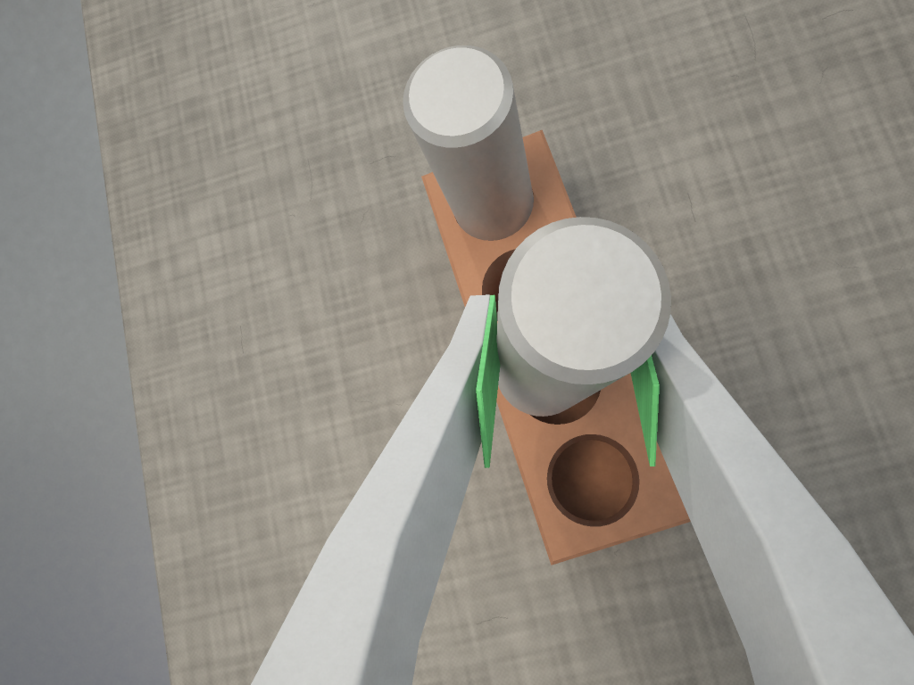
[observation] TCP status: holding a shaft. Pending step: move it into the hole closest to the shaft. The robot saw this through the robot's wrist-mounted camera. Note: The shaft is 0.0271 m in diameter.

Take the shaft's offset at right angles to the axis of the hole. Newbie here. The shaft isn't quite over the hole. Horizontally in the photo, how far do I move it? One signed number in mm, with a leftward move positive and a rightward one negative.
-4.2 mm

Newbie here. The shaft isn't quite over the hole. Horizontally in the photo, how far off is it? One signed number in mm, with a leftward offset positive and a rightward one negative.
+4.2 mm

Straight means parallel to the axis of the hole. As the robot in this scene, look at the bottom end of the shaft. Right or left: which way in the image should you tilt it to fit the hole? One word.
right

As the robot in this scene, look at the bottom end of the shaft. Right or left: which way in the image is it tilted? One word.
left

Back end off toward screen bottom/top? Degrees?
Toward screen bottom, 2°

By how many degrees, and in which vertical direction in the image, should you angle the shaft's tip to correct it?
2° down

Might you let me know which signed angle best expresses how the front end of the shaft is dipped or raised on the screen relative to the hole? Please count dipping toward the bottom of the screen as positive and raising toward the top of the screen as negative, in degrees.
-2°

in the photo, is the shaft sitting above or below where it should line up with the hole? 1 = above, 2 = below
1

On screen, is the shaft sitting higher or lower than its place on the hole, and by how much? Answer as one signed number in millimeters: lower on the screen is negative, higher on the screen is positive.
+1.4 mm
